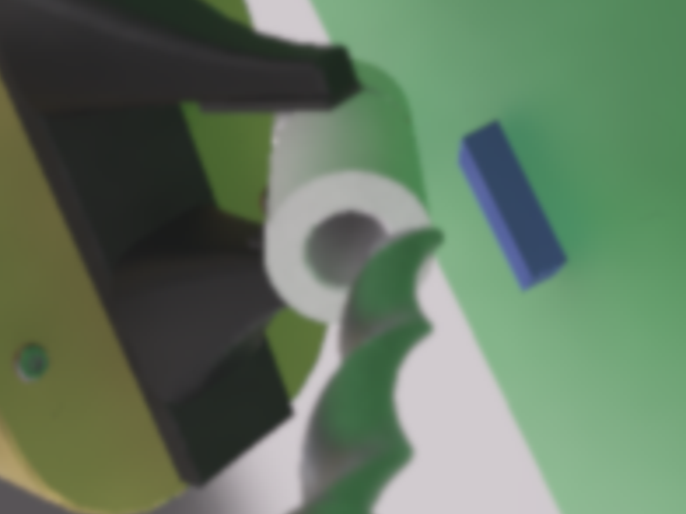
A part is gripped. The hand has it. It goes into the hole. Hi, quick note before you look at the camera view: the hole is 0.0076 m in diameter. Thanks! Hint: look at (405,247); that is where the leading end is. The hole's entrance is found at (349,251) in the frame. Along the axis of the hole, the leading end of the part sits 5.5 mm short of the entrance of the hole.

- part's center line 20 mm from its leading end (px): (379,355)
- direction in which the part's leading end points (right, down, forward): [0.21, -0.53, 0.82]
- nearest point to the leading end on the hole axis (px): (350,280)
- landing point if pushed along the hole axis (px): (401,219)
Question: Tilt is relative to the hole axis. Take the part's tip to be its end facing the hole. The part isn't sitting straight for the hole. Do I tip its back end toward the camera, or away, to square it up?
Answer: Away
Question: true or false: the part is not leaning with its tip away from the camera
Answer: false
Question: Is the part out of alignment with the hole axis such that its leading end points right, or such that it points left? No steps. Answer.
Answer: right
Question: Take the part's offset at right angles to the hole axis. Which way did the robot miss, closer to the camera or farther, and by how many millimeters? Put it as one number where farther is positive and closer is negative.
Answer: -2.5 mm
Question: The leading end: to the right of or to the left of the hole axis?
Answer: right
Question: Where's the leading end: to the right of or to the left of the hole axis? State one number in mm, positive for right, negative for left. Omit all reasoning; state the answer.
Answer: +4.8
